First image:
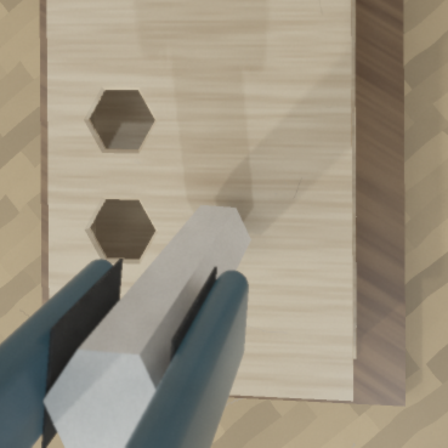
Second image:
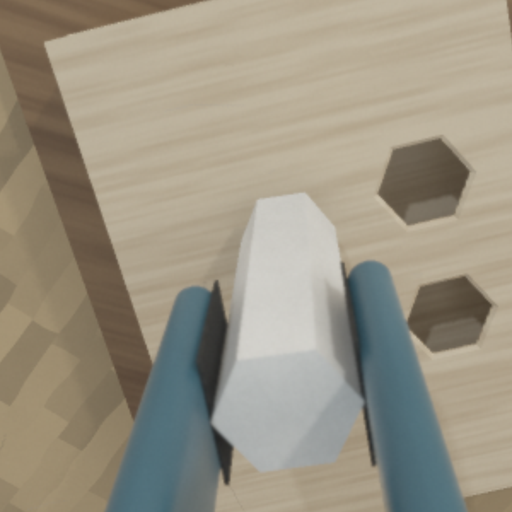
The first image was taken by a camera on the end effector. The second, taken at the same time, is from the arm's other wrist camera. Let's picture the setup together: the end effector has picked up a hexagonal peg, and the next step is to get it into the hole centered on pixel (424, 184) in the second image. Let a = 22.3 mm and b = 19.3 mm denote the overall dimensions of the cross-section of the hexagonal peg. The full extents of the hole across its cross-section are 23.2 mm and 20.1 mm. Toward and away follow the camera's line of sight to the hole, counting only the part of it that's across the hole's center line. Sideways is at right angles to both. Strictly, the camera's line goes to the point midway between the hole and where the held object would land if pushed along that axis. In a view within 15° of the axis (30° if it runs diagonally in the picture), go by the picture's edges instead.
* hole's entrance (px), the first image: (121,230)
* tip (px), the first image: (216,237)
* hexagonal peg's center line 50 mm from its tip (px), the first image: (148,340)
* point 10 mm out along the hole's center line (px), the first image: (104,244)
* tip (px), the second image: (287,234)
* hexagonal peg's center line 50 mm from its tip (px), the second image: (287,346)
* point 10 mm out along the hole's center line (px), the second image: (434,196)
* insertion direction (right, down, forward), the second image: [-0.04, -0.30, 0.95]
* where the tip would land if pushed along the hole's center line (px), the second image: (286,224)
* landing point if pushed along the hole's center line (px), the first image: (223,227)
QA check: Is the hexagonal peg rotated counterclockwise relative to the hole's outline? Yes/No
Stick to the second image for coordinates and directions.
No
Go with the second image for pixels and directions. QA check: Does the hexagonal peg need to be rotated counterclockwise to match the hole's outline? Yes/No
Yes
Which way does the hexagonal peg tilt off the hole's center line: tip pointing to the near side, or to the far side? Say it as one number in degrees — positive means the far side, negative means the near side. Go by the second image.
-1
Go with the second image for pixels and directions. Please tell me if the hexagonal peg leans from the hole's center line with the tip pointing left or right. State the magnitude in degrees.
right, 3°
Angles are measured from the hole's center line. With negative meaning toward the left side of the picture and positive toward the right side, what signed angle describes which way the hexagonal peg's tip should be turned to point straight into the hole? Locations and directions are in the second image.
-3°
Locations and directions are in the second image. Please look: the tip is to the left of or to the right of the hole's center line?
left
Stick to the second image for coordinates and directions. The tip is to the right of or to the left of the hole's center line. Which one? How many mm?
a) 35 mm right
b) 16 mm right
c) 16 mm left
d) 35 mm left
d
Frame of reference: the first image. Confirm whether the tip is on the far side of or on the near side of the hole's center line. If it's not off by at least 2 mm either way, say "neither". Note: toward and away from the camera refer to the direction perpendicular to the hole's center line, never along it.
near side
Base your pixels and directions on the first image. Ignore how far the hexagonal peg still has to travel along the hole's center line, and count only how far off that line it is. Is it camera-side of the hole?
Yes.
